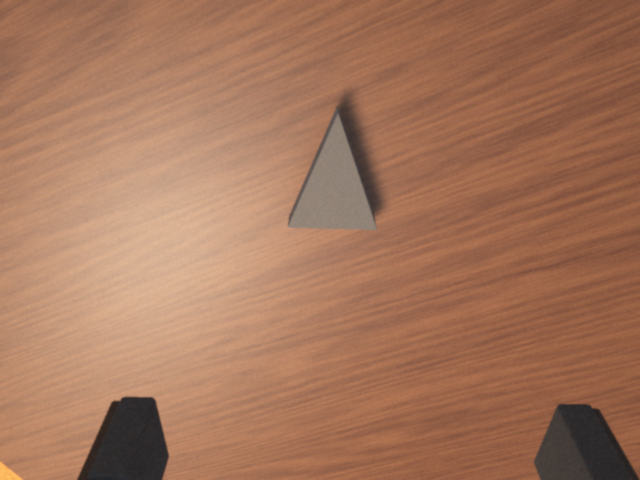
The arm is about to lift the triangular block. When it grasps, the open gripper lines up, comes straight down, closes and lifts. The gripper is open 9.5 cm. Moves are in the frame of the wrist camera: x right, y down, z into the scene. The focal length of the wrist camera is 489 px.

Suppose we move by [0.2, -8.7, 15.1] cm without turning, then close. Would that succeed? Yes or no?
Yes
